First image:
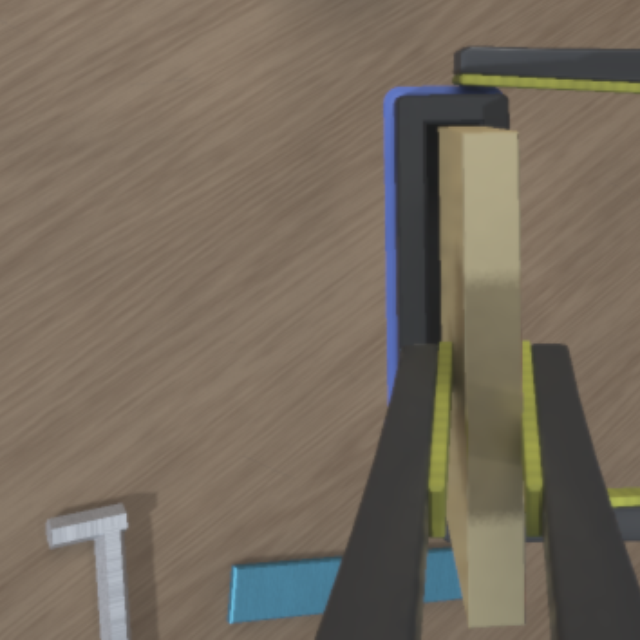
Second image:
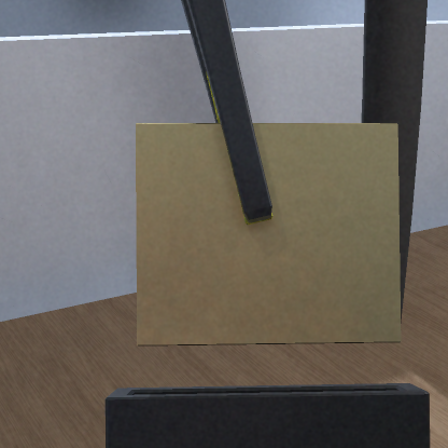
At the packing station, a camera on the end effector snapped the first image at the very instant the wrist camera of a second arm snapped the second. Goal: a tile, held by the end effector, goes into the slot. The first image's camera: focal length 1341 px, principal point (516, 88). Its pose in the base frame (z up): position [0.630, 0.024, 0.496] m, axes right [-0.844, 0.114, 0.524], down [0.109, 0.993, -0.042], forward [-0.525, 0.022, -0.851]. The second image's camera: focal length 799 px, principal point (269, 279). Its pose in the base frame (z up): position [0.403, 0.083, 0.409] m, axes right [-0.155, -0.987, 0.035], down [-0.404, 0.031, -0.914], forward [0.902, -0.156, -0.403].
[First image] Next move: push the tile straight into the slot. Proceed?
Yes. It's lined up and straight, so guide it straight in.
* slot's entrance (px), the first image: (456, 309)
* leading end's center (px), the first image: (463, 315)
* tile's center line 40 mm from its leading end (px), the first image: (490, 372)
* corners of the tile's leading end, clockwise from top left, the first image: (438, 127), (482, 126), (488, 504), (444, 506)
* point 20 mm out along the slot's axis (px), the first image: (466, 332)
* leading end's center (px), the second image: (269, 343)
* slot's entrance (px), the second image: (267, 389)
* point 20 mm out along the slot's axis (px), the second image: (266, 290)
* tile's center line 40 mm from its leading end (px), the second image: (267, 145)
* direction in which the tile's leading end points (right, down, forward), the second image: [0.01, 1.00, -0.02]
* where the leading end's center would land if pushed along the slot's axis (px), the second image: (269, 390)
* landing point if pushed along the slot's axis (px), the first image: (458, 305)
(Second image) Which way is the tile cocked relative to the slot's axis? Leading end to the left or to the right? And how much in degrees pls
0 deg
